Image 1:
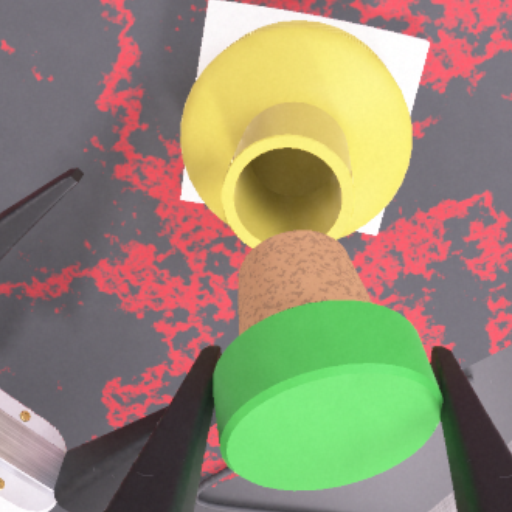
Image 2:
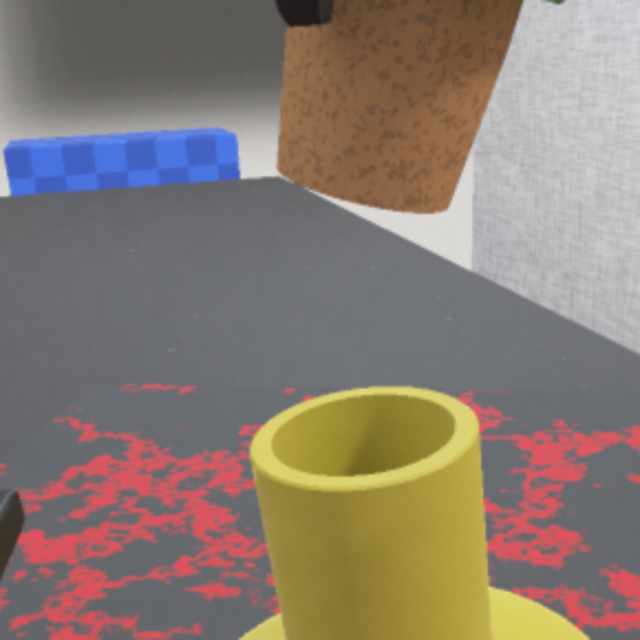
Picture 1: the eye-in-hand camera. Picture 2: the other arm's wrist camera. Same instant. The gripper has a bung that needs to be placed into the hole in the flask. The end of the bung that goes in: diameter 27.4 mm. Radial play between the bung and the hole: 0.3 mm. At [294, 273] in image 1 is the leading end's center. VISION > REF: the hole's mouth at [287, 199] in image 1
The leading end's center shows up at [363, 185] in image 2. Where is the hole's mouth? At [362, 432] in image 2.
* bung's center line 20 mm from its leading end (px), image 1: [312, 347]
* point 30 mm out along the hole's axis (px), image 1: [281, 249]
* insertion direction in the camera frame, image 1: [0.00, -0.58, 0.81]
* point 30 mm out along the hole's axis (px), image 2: [336, 231]
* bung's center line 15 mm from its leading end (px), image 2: [390, 63]
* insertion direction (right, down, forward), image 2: [0.13, 0.86, 0.49]
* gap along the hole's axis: 35.4 mm
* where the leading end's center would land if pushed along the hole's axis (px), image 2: [390, 427]
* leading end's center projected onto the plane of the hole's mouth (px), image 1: [299, 210]

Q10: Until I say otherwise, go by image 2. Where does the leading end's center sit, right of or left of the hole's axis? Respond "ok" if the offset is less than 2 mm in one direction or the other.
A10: right

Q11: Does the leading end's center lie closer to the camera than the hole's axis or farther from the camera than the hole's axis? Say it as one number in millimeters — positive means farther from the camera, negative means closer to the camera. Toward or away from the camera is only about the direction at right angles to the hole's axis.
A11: +0.5

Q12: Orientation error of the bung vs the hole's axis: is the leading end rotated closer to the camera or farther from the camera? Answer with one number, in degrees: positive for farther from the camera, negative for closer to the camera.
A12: +1
